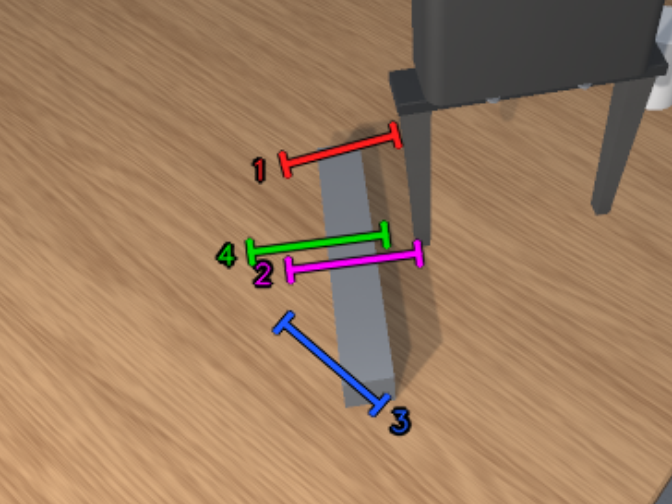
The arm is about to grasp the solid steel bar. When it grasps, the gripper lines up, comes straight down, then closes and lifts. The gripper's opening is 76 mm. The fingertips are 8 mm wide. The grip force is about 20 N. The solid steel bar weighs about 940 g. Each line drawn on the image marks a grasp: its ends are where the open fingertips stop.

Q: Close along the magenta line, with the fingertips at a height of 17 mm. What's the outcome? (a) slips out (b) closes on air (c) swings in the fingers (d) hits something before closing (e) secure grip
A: e
